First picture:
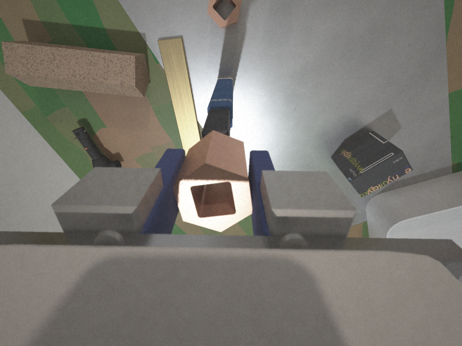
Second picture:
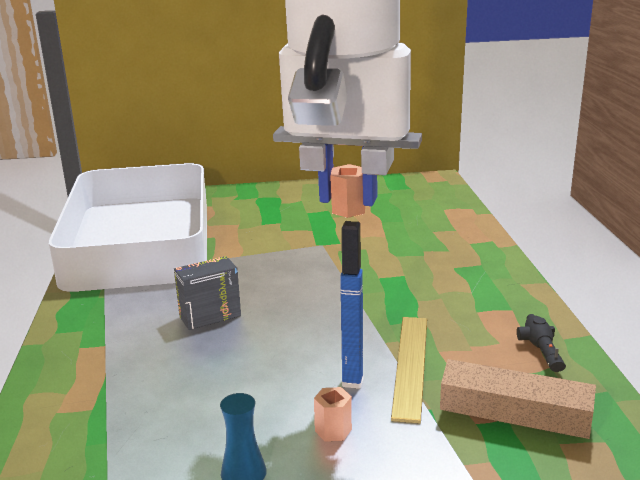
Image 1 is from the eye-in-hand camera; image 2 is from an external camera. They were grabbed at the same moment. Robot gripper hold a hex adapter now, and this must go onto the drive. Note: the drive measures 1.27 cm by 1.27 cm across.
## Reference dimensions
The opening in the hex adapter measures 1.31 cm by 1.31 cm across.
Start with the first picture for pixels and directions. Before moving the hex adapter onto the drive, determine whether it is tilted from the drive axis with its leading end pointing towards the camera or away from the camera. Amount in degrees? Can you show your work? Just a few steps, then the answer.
Leading end at (218,159)
30 mm back along its center line: (213,199)
If it were straight, that would be at (213,203)
The difference has a component of 3.6 px towards the camera
At about 2.37 px/mm, that's 3.6 / 2.37 = 1.5 mm
Its back end leans asin(1.5 / 30) = 3° that way, so its leading end points away from the camera
So: away, 3 degrees

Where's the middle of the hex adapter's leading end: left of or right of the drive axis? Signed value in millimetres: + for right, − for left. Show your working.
Leading end at (218,159), drive at (215,144)
Gap along the axis ≈ 9.8 mm
Pushed straight on, it lands at (220,149)
Its miss has a component of 5.0 px right
Scale that way ≈ 2.09 px/mm
Offset = 5.0 / 2.09 = 2.4 mm
So: 2.4

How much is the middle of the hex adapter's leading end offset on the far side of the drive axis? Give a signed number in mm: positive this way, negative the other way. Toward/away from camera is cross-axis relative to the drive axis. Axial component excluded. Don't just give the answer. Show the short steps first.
The first picture: leading end at (218,159), drive at (215,144)
The second picture: leading end at (349,209), drive at (351,223)
Let g be the gap along the axis, d the offset away from the first picture's camera, and s the offset to the right in the first picture
s ≈ 2.4 mm
In the first picture it looks 6.2 mm out along the axis: 0.43 g + 0.9 d - 0.02 s = 6.2
In the second picture it looks 10.2 mm out along the axis: 0.92 g + 0.37 d + 0.15 s = 10.2
Solving: g = 9.8 mm, d = 2.3 mm
So: 2.3

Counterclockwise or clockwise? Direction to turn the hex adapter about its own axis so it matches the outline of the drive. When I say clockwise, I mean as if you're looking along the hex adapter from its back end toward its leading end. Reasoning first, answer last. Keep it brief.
Across its leading end, its midline runs from (192,163) to (245,156)
Matched to the drive, that would run from (192,160) to (245,158)
So it's rolled about 6° counterclockwise
So: clockwise
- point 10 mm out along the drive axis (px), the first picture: (214,154)
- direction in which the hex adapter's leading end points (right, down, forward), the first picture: [0.01, -0.49, 0.87]
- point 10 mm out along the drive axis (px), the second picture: (350,211)
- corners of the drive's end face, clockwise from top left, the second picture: (345,220), (359,221), (356,226), (342,226)
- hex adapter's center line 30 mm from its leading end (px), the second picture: (347,172)
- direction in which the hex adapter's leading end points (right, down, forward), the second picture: [0.05, 0.89, 0.46]
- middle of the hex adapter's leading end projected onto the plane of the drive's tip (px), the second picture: (349,222)
